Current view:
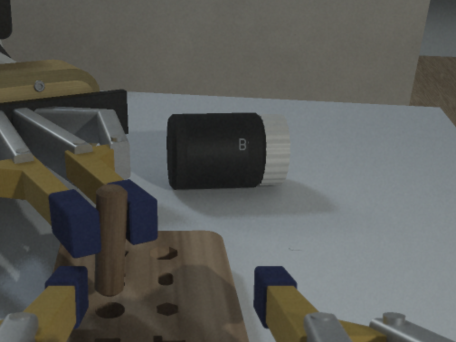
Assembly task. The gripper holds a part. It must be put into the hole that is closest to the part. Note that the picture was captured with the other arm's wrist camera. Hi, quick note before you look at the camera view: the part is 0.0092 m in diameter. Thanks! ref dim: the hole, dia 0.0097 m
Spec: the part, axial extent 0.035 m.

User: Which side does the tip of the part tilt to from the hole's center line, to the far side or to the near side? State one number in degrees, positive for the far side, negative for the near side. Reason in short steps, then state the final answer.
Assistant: Tip at [109, 291]
30 mm back along its center line: [111, 203]
If it were straight, that would be at [104, 204]
The difference has a component of 0.8 px to the far side
At about 1.38 px/mm, that's 0.8 / 1.38 = 0.6 mm
Its top leans asin(0.6 / 30) = 1° that way, so its tip points to the near side
Final answer: -1

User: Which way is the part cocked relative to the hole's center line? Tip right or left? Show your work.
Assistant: Tip at [109, 291]
30 mm back along its center line: [111, 203]
If it were straight, that would be at [104, 204]
The difference has a component of 7.0 px right
At about 3.44 px/mm, that's 7.0 / 3.44 = 2.0 mm
Its top leans asin(2.0 / 30) = 4° that way, so its tip points left
Final answer: left

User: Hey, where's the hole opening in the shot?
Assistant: [110, 310]

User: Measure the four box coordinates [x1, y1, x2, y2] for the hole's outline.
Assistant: [95, 302, 124, 318]

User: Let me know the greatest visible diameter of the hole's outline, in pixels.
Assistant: 30

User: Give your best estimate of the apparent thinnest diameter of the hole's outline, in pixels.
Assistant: 17

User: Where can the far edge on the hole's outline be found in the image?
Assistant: [109, 302]

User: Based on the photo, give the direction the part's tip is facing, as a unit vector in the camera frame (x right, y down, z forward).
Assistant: [-0.07, 0.88, 0.47]

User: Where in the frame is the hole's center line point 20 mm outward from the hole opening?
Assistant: [107, 255]

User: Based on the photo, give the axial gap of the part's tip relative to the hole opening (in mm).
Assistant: 7.1

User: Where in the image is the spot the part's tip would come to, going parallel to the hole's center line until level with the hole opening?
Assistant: [110, 310]
